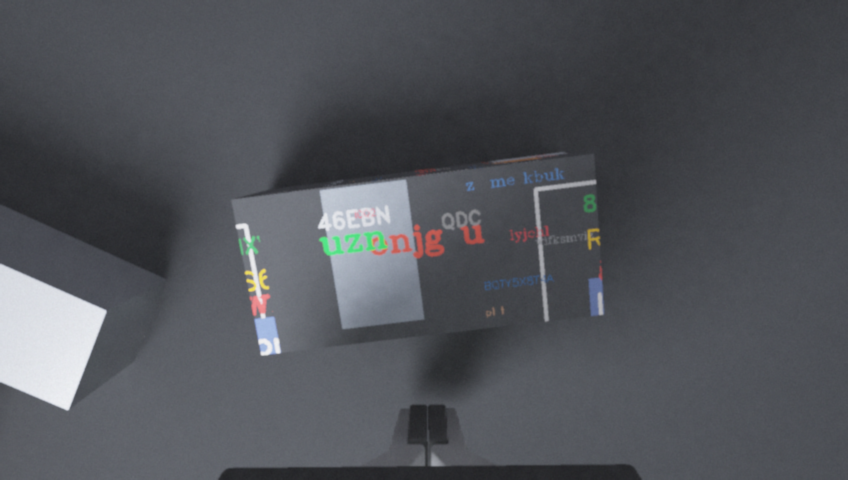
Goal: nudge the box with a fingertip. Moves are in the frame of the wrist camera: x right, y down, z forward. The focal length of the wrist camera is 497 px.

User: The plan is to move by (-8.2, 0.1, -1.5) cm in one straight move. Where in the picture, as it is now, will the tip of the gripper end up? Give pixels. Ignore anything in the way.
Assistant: (142, 445)

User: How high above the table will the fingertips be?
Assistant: 2.5 cm

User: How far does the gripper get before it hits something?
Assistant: All the way
